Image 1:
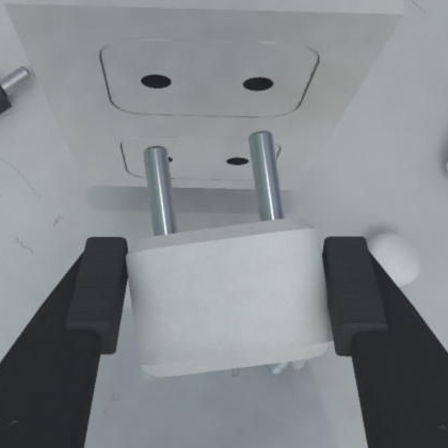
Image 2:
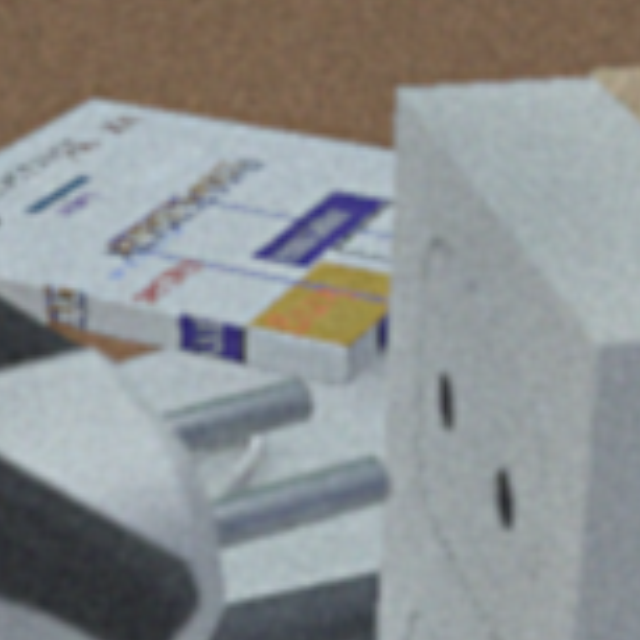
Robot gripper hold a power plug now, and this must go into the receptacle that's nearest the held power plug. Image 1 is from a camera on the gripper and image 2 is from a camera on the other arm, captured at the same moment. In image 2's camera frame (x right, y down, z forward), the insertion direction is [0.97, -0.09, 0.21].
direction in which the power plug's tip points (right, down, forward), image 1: [-0.13, -0.99, 0.06]
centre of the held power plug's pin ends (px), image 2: [343, 436]
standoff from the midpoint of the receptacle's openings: 12 mm
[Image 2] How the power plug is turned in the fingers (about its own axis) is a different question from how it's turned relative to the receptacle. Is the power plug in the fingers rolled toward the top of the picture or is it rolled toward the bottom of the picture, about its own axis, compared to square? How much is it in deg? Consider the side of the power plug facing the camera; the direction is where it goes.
0 degrees
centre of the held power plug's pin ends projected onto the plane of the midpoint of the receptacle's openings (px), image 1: [208, 76]
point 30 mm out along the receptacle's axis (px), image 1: [205, 240]
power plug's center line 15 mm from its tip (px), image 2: [185, 480]
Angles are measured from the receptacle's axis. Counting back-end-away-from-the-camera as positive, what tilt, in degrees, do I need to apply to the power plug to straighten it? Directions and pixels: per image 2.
4 degrees
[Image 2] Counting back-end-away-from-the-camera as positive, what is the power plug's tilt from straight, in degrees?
-4 degrees
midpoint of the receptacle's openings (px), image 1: [207, 82]
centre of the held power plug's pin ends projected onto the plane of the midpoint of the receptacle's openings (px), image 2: [475, 423]
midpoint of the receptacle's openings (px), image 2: [474, 448]
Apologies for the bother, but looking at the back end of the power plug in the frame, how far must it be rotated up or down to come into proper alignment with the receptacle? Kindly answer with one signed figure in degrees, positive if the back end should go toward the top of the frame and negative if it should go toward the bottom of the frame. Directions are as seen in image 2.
+10°
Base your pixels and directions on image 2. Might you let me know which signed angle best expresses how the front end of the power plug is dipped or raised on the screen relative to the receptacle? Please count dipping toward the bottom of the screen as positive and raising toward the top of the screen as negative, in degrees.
-10°
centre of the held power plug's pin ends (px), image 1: [207, 141]
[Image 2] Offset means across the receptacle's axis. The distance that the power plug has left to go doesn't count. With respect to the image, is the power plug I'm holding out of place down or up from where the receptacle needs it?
up
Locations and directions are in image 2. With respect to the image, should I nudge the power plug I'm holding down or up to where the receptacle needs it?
down
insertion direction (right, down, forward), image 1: [0.02, -0.98, 0.18]
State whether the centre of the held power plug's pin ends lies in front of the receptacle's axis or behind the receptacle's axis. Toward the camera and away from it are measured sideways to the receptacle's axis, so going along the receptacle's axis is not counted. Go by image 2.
in front
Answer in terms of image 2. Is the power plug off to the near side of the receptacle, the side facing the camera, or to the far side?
near
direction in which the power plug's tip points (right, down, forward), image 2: [0.92, -0.25, 0.29]
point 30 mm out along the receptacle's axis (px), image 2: [149, 478]
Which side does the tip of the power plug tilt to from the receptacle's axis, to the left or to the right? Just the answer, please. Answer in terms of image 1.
left
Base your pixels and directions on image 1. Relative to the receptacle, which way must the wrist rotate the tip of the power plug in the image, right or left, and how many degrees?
Right, 8 degrees
